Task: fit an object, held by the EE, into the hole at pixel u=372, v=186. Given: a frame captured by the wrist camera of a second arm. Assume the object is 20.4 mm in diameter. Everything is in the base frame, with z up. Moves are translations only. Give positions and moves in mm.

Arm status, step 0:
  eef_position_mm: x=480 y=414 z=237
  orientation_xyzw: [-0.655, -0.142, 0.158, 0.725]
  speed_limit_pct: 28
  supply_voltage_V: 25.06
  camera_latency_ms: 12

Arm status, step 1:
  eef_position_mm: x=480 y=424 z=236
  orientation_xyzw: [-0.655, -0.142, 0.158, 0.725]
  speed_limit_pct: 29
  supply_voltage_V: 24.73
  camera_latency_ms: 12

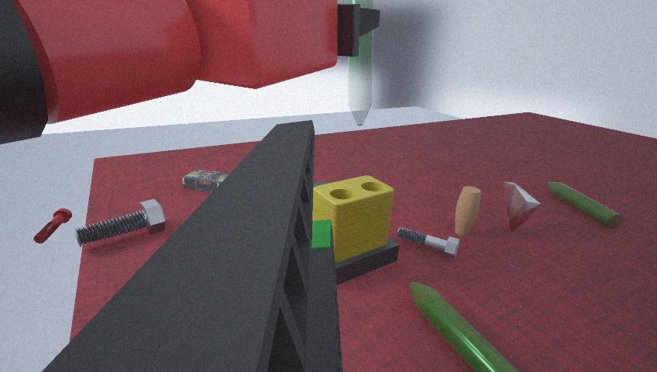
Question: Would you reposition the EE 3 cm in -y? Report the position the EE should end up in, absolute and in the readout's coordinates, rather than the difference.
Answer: x=480 y=394 z=236

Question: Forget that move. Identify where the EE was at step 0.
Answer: x=480 y=414 z=237
